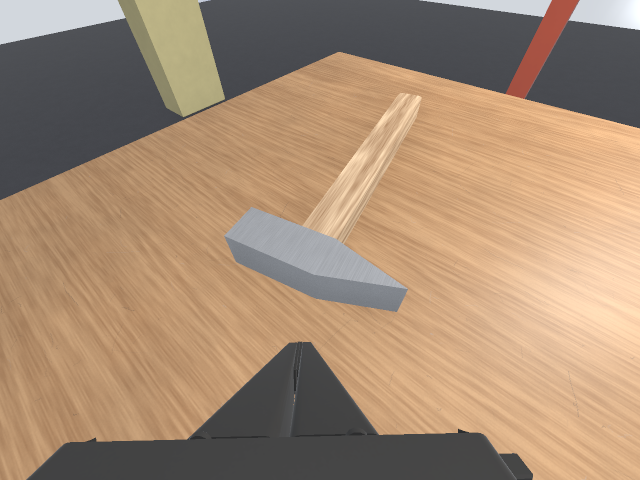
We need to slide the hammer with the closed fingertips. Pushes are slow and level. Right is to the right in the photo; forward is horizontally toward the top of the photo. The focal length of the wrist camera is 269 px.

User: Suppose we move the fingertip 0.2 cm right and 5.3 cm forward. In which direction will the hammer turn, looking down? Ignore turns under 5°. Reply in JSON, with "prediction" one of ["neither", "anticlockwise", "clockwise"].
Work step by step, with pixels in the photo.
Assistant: The push goes from (300, 352) to (308, 257).
In the photo, it goes mostly up.
The center of mass is at (312, 241). Projected to the push's height, it's at (311, 232).
The push's line passes through the center of mass.
Pushing up, through the center of mass, slides it with almost no turn.
Answer: {"prediction": "neither"}

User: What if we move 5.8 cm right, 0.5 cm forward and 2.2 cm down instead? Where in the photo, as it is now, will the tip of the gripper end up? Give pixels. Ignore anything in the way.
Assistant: (412, 354)

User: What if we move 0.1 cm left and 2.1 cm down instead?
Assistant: (301, 364)

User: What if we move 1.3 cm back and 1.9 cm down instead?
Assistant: (302, 393)
